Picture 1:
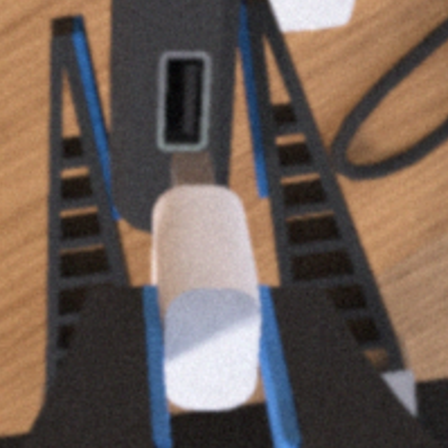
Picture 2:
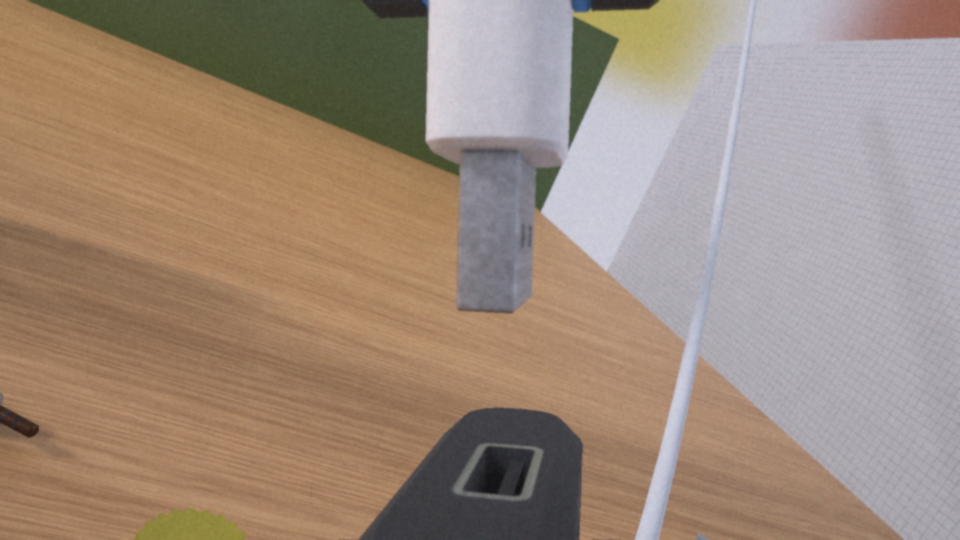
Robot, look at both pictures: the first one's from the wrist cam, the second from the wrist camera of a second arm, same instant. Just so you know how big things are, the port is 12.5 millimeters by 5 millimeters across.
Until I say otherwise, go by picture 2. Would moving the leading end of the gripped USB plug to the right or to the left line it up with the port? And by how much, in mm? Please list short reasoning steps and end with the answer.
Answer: Tip at (497, 304), port at (501, 469)
Gap along the axis ≈ 15.8 mm
Pushed straight in, it lands at (491, 491)
Its miss has a component of 9.3 px to the left
Scale that way ≈ 11.35 px/mm
Offset = 9.3 / 11.35 = 0.8 mm
=> 0.8 mm right

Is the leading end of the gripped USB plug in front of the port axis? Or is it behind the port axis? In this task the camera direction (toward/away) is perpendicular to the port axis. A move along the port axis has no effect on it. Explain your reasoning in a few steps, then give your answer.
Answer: Picture 2: tip at (497, 304), port at (501, 469)
Picture 1: tip at (189, 195), port at (183, 101)
Let g be the gap along the axis, d the offset away from picture 2's camera, and s the offset to the right in picture 2
s ≈ -0.8 mm
In picture 2 it looks 13.0 mm out along the axis: 0.94 g + 0.34 d = 13.0
In picture 1 it looks 11.4 mm out along the axis: 0.41 g - 0.91 d + 0.02 s = 11.4
Solving: g = 15.8 mm, d = -5.4 mm
=> in front

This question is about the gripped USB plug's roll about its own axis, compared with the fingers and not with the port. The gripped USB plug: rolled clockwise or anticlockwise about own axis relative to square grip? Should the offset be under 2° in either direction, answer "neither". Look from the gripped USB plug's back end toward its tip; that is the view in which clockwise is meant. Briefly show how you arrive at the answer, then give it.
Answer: Across its tip, its midline runs from (470, 303) to (524, 305)
Square in the fingers, that would run from (470, 303) to (524, 305)
So it's rolled about 0°
=> neither
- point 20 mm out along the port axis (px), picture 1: (193, 170)
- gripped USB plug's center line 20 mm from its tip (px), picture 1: (201, 280)
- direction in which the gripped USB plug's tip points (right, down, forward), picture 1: [0.00, -0.53, 0.85]
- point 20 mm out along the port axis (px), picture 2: (508, 252)
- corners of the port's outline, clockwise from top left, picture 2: (486, 445), (535, 450), (520, 497), (460, 491)
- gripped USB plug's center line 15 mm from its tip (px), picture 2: (502, 121)
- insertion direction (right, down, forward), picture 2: [-0.03, 1.00, 0.05]
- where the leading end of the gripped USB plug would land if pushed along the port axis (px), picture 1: (182, 139)
